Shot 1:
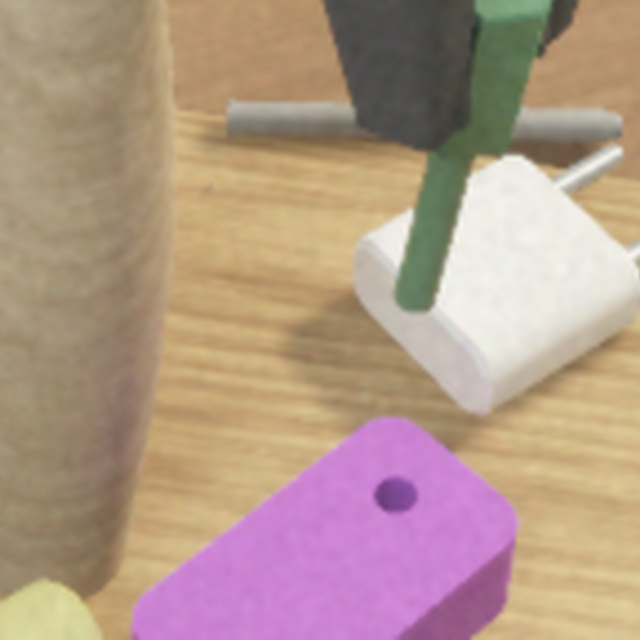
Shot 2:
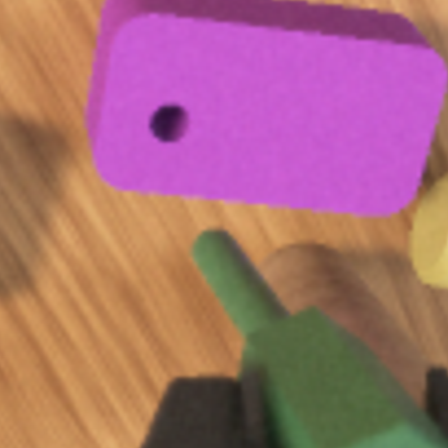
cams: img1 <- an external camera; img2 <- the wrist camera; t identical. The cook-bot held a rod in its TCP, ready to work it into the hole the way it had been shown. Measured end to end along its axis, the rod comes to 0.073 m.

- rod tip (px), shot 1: [415, 294]
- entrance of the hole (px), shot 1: [395, 494]
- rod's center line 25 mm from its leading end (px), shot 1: [442, 193]
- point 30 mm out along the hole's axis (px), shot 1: [408, 363]
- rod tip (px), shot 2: [214, 250]
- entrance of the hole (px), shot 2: [170, 123]
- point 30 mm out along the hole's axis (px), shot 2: [198, 203]
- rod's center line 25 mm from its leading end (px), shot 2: [259, 315]
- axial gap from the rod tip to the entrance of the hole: 4.47 cm
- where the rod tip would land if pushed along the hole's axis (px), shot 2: [169, 123]
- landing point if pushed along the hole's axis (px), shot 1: [396, 494]

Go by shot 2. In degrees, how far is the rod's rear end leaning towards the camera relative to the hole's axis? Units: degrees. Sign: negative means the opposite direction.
7

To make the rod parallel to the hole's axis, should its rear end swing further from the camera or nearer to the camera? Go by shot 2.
further

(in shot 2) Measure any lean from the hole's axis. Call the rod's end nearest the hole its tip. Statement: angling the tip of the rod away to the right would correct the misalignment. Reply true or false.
true

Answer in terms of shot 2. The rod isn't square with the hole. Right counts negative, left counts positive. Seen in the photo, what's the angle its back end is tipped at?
-6°

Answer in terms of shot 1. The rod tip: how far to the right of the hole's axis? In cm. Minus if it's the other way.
0.01
